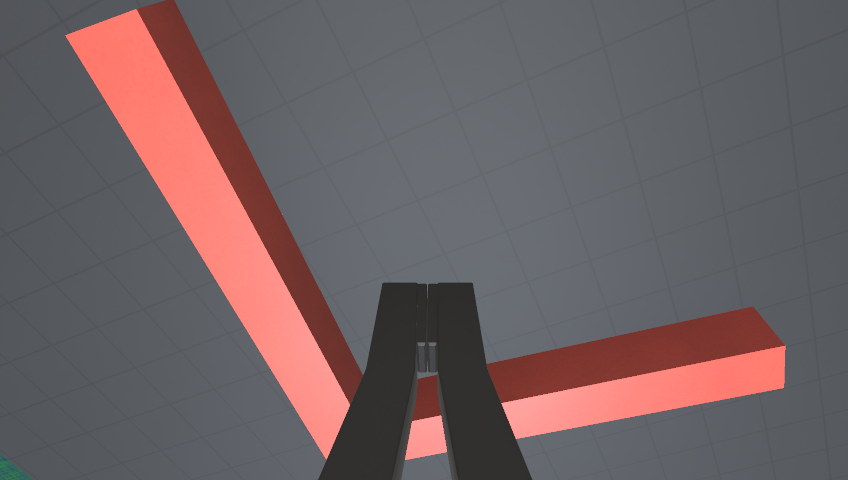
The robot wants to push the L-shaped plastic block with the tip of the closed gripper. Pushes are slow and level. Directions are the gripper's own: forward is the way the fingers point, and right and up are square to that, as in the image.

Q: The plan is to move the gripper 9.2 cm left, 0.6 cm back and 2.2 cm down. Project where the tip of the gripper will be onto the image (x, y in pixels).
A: (100, 363)

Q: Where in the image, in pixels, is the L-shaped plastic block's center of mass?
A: (411, 333)

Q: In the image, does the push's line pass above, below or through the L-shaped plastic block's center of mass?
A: Above it

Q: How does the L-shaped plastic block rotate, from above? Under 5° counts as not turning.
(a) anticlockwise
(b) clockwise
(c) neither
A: a

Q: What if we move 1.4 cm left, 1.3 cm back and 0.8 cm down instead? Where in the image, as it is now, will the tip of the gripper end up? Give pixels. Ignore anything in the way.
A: (371, 358)

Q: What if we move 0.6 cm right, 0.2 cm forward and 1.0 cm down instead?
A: (451, 314)

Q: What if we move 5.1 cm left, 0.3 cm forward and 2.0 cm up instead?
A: (208, 234)
